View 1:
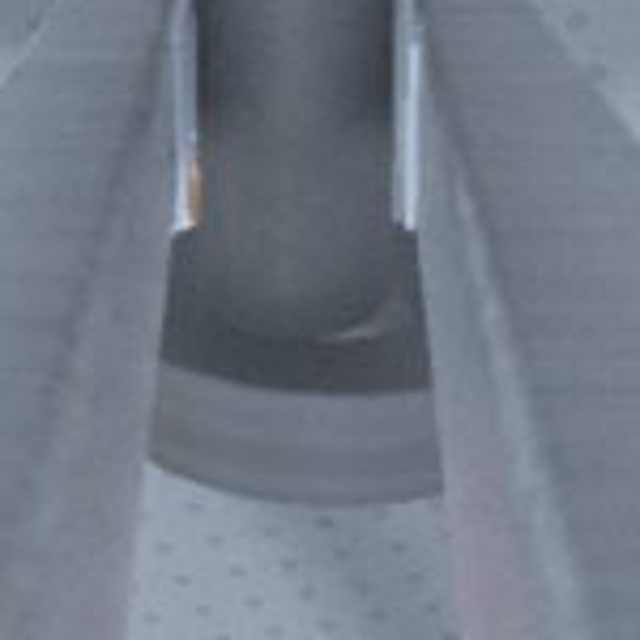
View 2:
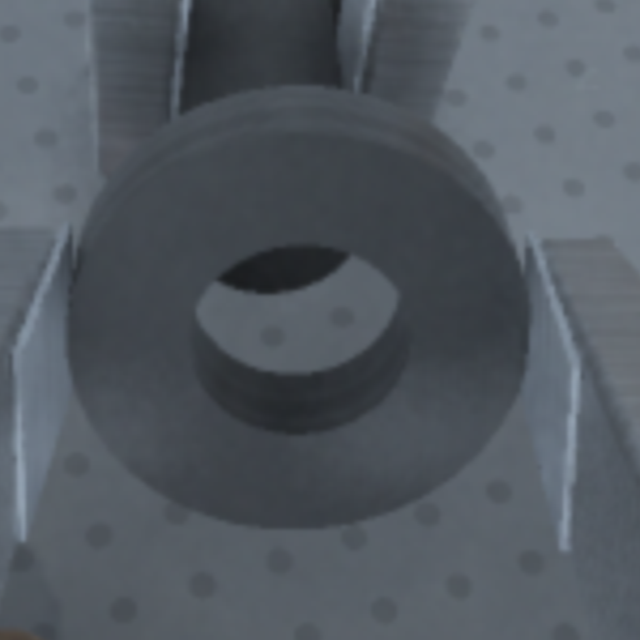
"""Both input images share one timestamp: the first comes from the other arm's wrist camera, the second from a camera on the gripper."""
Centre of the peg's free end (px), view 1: (295, 286)
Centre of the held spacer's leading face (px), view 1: (324, 292)
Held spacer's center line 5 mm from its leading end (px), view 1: (322, 344)
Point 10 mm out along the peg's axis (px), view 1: (295, 385)
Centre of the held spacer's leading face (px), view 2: (295, 284)
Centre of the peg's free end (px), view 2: (271, 220)
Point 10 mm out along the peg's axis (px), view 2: (277, 289)
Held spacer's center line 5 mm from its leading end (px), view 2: (298, 313)
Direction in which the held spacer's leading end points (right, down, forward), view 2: [-0.04, -0.42, 0.91]
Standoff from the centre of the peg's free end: 3 mm
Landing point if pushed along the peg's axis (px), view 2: (293, 262)
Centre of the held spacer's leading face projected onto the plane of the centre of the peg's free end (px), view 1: (324, 259)
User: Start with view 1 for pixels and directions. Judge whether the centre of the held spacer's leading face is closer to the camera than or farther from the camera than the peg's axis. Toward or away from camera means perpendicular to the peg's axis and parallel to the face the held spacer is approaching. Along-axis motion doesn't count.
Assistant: Farther
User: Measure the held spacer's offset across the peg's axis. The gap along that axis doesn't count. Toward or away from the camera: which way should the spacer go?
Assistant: Toward the camera
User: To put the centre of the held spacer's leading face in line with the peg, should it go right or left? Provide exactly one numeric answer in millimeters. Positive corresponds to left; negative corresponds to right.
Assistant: 3
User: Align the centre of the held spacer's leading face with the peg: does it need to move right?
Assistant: No
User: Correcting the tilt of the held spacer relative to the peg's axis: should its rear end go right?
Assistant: Yes
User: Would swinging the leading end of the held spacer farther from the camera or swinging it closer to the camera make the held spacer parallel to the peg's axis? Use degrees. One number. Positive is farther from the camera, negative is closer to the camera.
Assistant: -7.5
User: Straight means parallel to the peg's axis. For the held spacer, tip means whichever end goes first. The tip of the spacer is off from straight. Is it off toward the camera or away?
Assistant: away
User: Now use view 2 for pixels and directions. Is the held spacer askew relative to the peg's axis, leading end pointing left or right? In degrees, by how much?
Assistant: 0.7° right
